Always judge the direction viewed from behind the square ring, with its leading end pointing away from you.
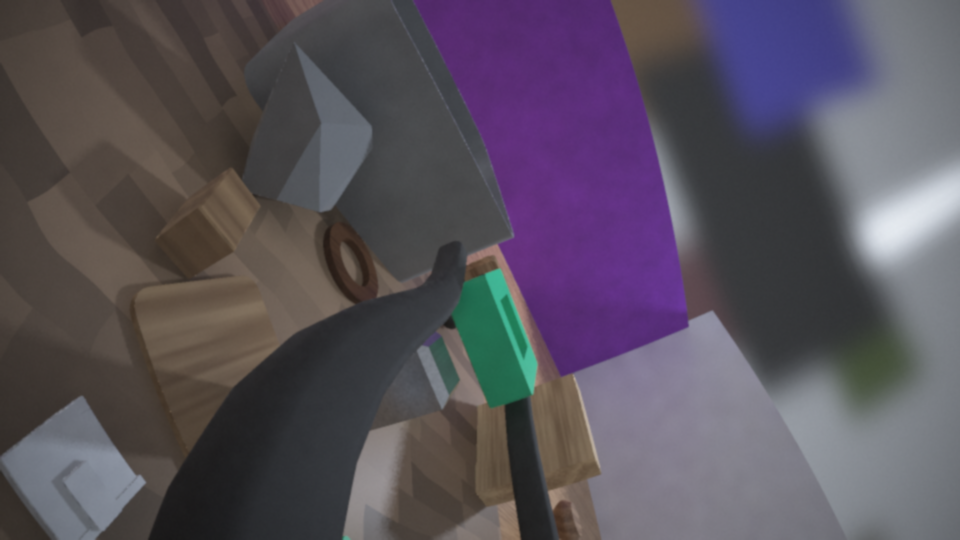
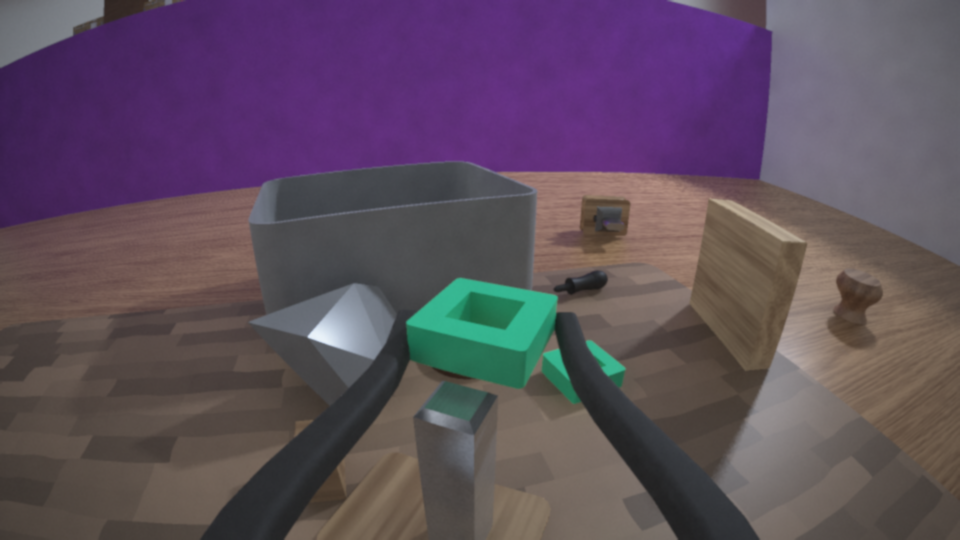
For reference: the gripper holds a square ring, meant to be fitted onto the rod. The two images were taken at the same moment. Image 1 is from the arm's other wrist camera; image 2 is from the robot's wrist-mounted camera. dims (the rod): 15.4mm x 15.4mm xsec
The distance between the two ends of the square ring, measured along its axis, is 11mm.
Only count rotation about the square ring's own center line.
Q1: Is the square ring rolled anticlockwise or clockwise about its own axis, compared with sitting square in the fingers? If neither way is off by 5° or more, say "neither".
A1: Clockwise

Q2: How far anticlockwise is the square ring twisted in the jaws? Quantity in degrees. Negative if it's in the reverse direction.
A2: -22
